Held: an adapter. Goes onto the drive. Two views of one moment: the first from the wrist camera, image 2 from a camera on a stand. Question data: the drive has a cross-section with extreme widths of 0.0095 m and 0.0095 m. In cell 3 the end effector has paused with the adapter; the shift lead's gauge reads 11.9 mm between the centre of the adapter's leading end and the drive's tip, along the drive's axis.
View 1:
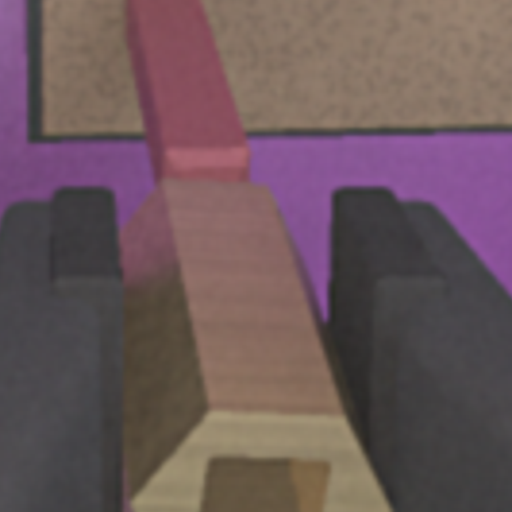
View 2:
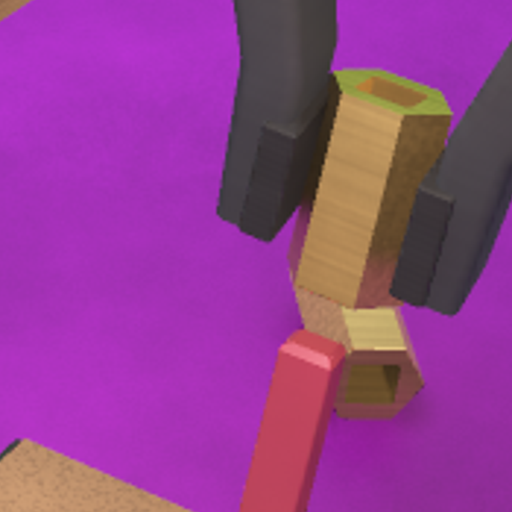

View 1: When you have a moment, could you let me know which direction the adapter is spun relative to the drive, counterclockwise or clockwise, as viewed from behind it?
Clockwise
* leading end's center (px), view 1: (203, 258)
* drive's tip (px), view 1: (208, 194)
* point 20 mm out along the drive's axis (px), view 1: (237, 307)
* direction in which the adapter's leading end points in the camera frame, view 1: [-0.05, -0.36, 0.93]
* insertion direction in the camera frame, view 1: [-0.05, -0.36, 0.93]
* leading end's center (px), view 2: (343, 282)
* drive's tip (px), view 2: (315, 342)
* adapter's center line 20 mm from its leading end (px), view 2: (371, 171)
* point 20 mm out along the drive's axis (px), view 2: (342, 233)
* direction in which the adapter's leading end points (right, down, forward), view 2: [-0.19, 0.96, 0.22]
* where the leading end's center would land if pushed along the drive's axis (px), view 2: (327, 347)
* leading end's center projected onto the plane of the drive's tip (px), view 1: (188, 194)

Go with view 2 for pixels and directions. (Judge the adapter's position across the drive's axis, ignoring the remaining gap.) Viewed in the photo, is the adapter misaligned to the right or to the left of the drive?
Right
